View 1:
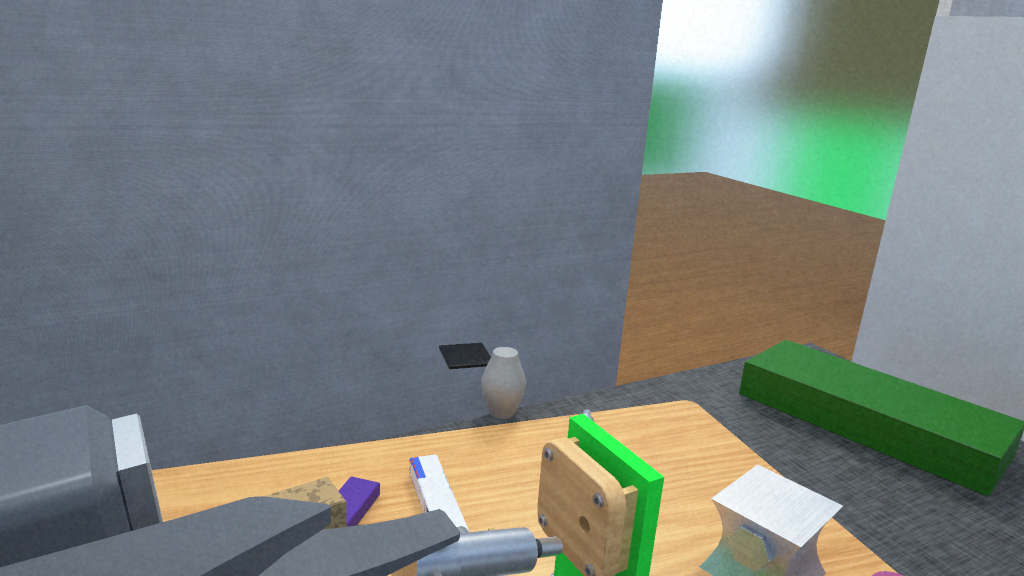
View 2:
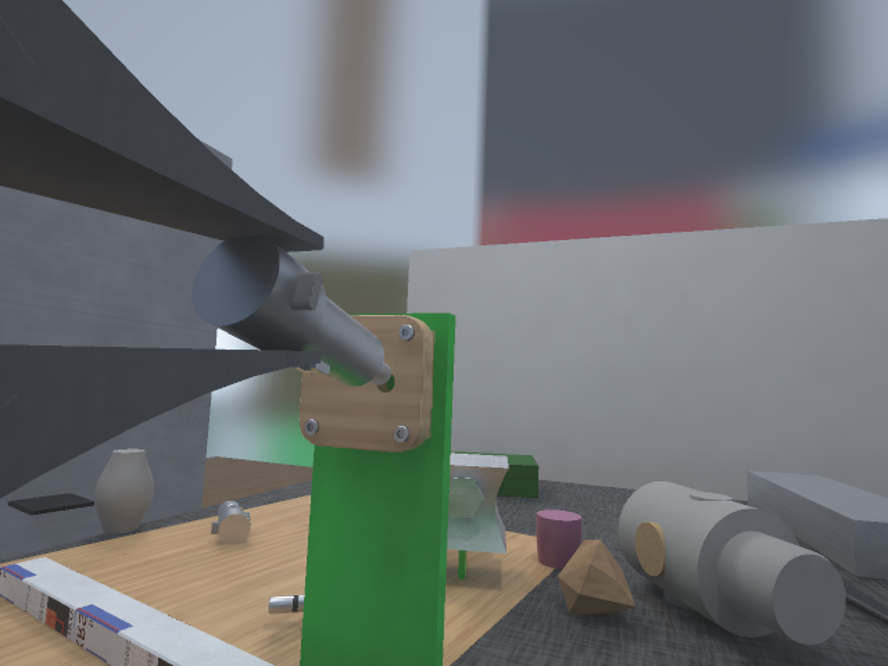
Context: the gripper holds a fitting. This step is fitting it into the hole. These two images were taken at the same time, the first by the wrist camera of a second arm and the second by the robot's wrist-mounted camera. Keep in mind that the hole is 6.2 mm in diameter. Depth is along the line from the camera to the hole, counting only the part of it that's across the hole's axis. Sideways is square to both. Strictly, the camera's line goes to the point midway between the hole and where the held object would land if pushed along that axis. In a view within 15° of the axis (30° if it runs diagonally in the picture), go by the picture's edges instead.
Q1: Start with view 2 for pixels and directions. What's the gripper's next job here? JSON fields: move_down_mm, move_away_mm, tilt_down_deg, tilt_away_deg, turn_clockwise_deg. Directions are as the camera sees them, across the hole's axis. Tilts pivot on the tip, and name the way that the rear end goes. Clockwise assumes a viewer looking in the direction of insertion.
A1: {"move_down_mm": 2.0, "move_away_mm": 6.5, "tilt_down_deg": 14, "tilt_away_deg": -1, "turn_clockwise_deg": 0}
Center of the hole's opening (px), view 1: (584, 524)
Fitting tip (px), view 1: (558, 545)
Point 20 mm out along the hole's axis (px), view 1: (535, 542)
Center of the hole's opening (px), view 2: (385, 382)
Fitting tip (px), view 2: (382, 374)
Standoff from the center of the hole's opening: 15.7 mm
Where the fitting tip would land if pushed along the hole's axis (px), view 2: (406, 376)
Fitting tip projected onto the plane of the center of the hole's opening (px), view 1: (596, 531)
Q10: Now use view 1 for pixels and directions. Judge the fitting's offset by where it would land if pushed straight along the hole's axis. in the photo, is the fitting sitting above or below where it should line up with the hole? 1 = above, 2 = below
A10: 2
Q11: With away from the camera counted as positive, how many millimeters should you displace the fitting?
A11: 5.9 mm
